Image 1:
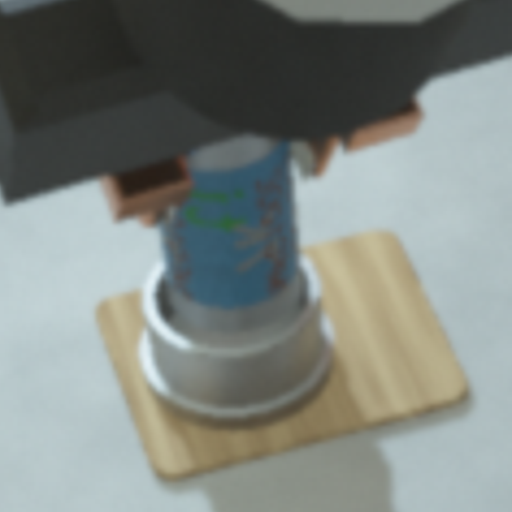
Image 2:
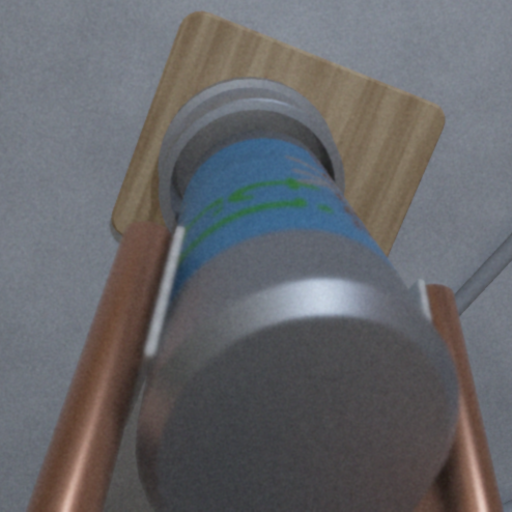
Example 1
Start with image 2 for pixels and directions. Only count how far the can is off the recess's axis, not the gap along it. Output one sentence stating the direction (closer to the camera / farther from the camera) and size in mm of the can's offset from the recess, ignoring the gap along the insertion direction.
The can is 1.2 mm farther from the camera.
